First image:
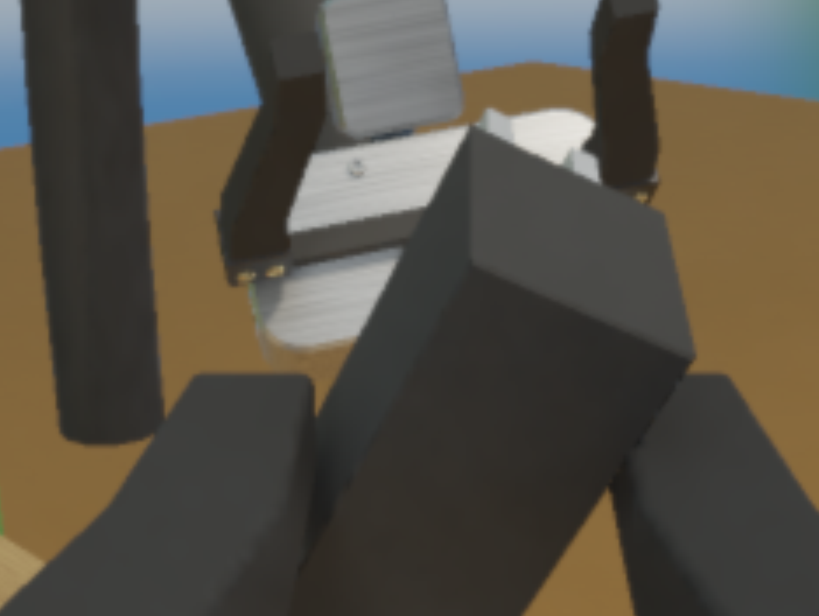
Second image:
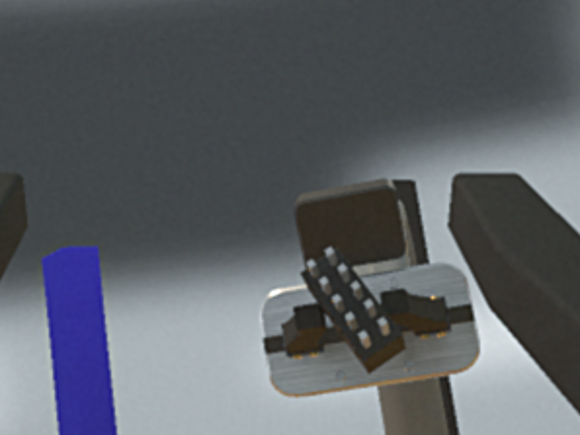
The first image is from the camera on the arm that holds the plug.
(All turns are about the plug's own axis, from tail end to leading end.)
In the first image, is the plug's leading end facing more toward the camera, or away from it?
Away
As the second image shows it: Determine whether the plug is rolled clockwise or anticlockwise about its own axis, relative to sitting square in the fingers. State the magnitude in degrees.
26° anticlockwise
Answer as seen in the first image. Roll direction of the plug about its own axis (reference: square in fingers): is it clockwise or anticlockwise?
Clockwise
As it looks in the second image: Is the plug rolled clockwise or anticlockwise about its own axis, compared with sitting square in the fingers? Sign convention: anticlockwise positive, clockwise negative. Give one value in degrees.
26
